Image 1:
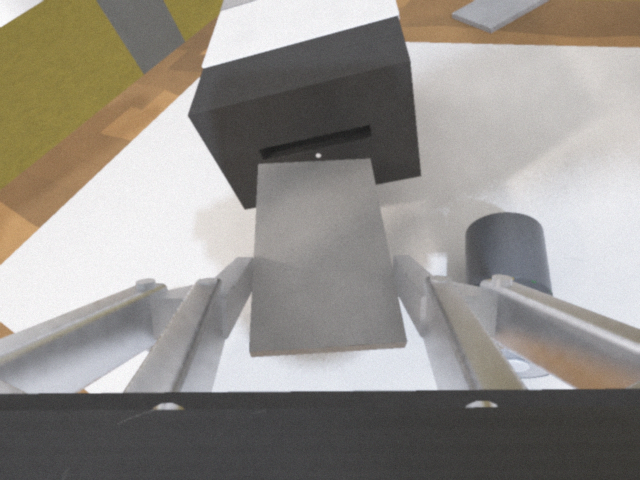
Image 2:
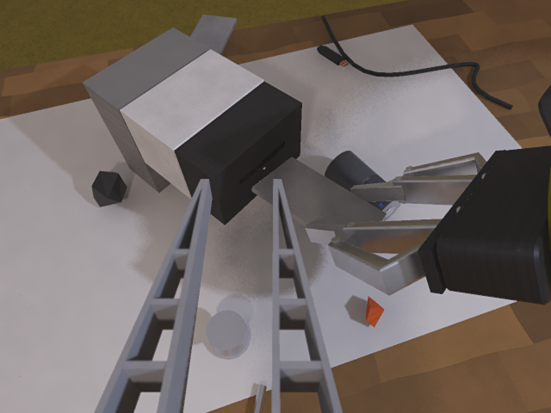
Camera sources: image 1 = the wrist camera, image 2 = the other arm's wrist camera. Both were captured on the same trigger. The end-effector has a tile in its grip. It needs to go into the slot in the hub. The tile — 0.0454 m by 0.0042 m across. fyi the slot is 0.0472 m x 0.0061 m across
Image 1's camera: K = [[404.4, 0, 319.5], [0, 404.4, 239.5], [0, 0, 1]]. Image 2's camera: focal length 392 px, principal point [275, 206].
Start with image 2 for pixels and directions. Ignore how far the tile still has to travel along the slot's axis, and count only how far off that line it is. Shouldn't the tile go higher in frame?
Yes

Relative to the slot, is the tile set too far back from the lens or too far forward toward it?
Too far back from the lens, 2.6 mm.

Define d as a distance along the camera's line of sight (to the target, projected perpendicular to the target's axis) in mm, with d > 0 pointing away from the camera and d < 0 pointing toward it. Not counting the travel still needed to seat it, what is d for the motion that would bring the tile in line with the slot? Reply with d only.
-2.6

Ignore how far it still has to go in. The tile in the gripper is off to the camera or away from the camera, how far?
Away from the camera, 2.6 mm.

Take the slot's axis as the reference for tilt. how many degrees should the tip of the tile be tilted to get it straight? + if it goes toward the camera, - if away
-3°

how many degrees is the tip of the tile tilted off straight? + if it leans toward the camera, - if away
+3°

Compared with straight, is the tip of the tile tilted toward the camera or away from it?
The tip is tilted 3° toward the camera.

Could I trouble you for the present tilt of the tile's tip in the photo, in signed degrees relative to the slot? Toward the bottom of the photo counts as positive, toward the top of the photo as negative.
+2°

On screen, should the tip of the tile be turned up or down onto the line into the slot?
up

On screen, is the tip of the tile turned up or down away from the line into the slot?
down

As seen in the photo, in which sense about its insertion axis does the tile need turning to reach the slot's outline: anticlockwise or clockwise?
anticlockwise
